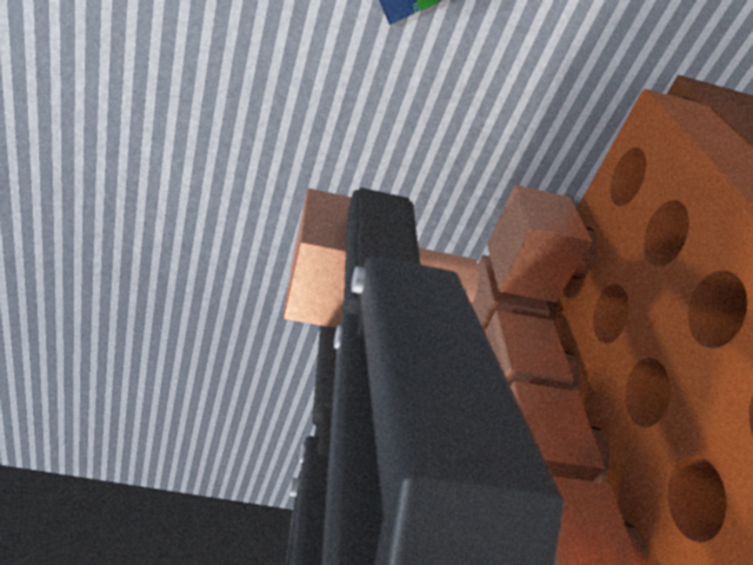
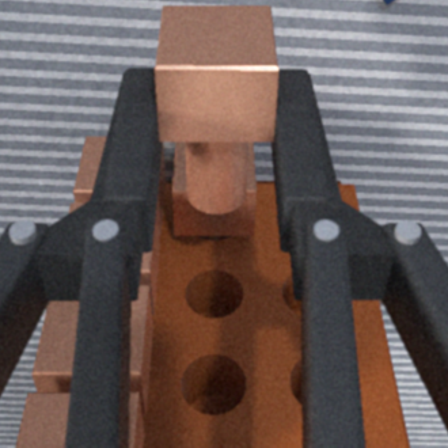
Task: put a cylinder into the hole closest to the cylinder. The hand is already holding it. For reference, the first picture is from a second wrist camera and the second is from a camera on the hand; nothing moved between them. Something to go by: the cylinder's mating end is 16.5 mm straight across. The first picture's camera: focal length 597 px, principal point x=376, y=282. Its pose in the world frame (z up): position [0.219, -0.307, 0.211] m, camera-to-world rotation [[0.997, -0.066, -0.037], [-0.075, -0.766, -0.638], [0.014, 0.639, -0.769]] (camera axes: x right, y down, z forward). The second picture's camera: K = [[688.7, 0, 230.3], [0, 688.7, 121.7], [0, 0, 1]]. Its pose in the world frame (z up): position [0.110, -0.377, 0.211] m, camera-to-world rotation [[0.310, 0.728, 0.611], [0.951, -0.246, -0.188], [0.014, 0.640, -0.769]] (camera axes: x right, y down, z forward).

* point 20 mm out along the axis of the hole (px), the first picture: x=550, y=302
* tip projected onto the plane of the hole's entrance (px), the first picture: x=611, y=313
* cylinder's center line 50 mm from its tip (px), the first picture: x=299, y=253
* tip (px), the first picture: x=467, y=285
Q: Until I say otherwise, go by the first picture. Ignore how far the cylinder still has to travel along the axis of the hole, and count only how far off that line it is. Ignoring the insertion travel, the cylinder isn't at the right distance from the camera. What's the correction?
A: Move it farther from the camera.
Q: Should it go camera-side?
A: No.
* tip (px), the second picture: x=216, y=191
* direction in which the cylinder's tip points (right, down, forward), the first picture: [0.97, 0.18, 0.17]
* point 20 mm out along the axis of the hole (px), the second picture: x=214, y=252
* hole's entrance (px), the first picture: x=609, y=313
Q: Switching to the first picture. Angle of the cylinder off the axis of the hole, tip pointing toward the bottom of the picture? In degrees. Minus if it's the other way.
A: 0
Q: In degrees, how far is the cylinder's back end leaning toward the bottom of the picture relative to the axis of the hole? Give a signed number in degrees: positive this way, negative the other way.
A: 0
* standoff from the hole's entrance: 47.2 mm
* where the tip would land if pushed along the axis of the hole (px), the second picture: x=216, y=295
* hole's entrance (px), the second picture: x=214, y=293
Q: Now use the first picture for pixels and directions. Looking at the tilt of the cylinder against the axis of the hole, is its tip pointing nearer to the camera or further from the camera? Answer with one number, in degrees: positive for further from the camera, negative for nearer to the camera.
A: 0
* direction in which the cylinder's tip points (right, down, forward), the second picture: [-0.01, 0.77, 0.64]
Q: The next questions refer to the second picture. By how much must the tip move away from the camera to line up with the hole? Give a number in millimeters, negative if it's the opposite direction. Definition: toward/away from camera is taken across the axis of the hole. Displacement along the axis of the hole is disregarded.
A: 0.9
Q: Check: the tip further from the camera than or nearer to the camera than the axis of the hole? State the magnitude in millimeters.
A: nearer, 0.9 mm
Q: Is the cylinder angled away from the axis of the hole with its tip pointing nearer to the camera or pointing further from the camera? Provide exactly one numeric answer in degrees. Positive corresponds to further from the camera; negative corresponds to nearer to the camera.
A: 0
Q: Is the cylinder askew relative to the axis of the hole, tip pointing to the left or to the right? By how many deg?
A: 0 degrees
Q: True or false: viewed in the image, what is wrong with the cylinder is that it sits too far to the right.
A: True
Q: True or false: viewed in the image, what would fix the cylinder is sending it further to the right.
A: False
